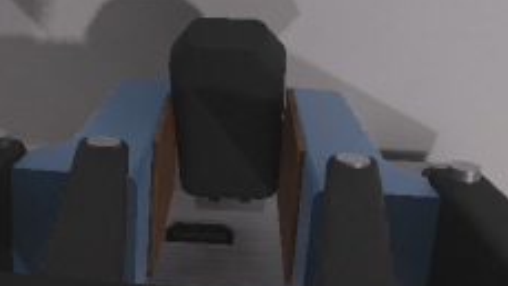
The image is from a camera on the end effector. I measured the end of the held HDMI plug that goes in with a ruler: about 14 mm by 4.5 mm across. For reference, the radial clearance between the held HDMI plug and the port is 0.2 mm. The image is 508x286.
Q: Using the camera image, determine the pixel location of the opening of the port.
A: (199, 233)
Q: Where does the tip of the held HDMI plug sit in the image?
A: (230, 202)
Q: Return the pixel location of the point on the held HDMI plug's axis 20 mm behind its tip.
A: (229, 144)
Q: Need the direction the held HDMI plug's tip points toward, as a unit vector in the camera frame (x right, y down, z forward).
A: [0.05, 0.61, 0.79]
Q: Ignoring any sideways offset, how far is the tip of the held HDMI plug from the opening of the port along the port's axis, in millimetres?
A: 6.5 mm
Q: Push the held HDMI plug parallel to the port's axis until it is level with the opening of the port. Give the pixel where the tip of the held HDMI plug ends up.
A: (229, 218)
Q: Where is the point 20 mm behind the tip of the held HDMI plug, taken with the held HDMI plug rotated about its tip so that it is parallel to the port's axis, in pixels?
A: (235, 144)
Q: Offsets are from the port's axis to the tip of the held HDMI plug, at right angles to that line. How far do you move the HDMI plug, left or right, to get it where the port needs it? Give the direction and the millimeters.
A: 6.1 mm left
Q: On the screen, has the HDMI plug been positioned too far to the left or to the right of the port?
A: It has been positioned too far to the right.
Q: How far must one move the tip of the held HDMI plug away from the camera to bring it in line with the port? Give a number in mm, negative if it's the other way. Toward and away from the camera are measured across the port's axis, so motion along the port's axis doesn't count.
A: -3.9
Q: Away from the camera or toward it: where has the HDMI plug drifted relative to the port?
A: Away from it
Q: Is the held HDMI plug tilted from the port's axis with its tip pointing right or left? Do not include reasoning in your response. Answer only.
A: right
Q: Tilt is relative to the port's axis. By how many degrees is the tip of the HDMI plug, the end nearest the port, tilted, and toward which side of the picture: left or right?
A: 3° to the right
